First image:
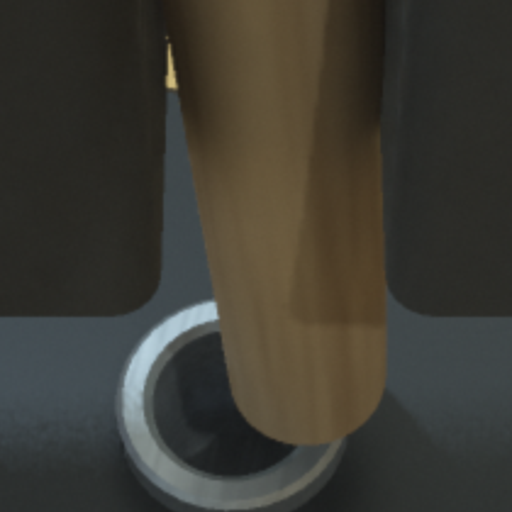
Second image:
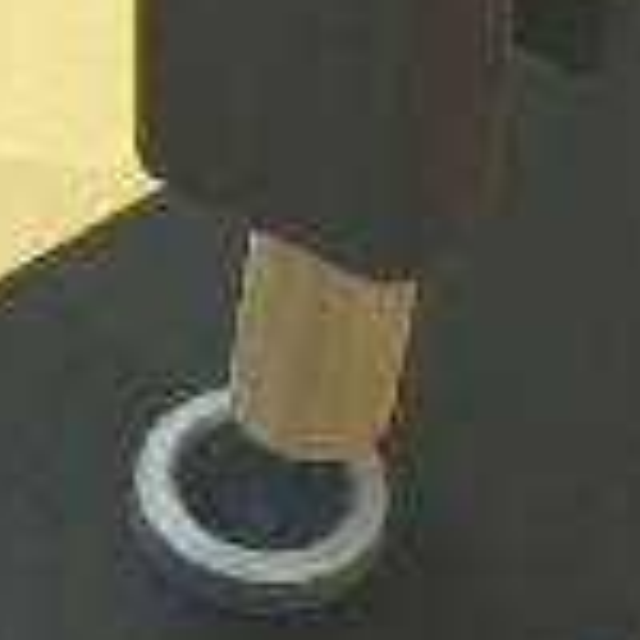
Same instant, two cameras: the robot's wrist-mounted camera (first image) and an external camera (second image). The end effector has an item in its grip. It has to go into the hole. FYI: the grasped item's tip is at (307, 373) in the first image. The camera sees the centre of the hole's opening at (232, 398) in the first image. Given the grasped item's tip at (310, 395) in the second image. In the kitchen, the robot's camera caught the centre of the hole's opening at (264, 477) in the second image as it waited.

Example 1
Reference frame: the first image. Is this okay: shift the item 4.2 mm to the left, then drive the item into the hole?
No. Tilt the item's rear end 2° to the right, pivoting on its tip. Then make that move, and push it straight in.
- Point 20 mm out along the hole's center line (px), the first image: (217, 216)
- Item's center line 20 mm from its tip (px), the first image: (290, 182)
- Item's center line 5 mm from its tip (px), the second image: (321, 333)
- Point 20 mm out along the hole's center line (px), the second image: (316, 210)
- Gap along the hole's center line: 2.5 mm
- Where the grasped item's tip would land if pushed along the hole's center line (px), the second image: (304, 426)
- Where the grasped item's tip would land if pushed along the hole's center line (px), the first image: (307, 392)
